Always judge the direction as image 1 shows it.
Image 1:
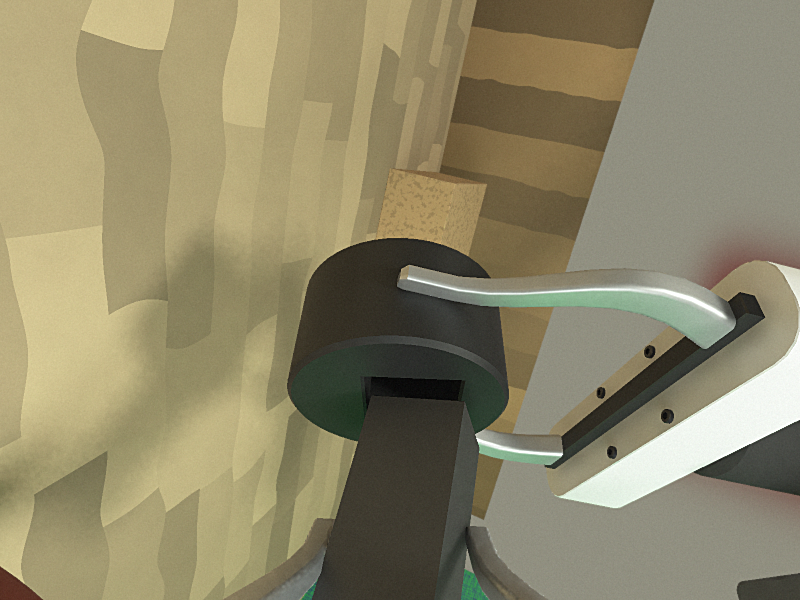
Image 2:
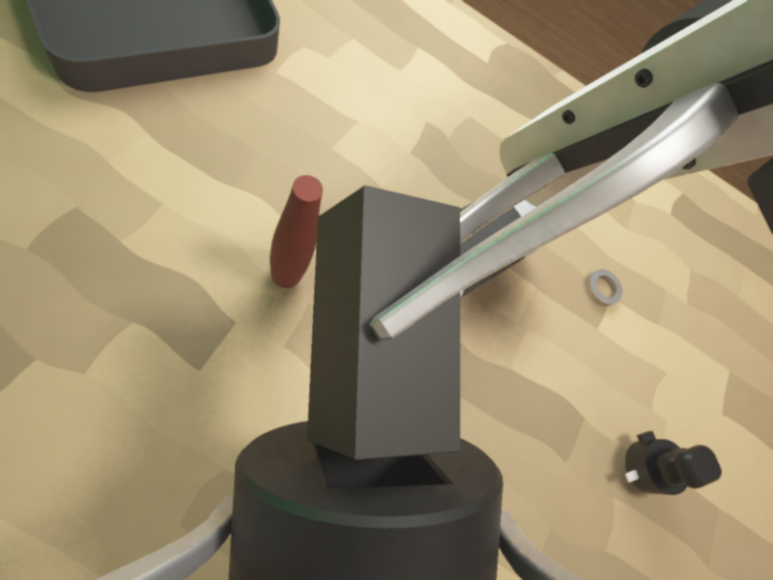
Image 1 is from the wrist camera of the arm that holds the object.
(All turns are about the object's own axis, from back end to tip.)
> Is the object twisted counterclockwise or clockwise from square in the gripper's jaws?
counterclockwise
